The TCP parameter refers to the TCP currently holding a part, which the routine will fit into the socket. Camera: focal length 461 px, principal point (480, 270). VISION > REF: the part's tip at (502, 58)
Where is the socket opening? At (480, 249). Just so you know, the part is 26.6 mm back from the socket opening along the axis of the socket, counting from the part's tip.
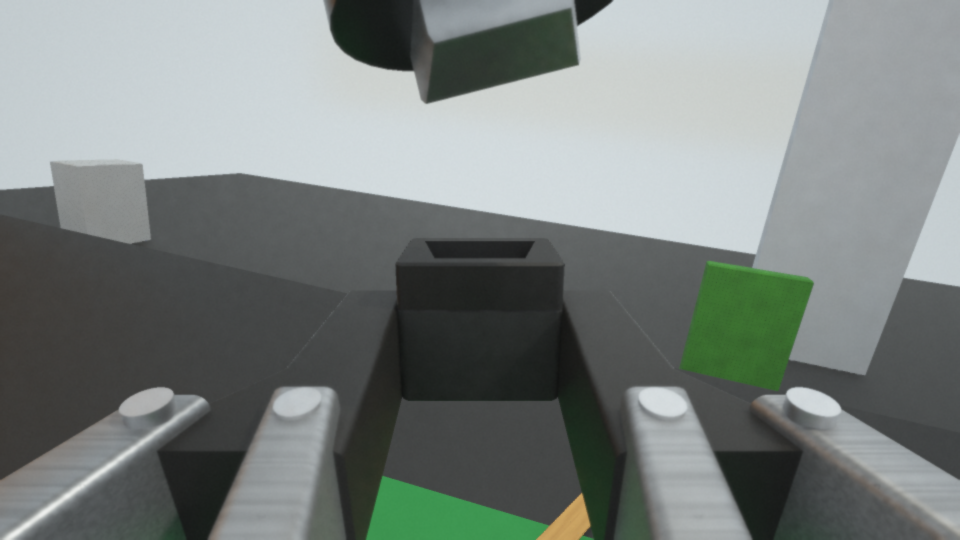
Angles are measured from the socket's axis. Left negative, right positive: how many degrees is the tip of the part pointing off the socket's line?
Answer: 14°
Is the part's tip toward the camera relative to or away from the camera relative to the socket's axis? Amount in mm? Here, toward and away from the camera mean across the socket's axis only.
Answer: toward, 22.4 mm
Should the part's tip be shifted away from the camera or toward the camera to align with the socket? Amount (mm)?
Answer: away, 22.4 mm
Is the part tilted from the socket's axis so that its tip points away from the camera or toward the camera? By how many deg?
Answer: toward, 21°
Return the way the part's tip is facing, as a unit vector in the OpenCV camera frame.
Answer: [0.24, 0.97, -0.09]
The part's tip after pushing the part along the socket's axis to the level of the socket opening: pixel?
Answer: (499, 291)
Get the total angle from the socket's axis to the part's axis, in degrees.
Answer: 25°
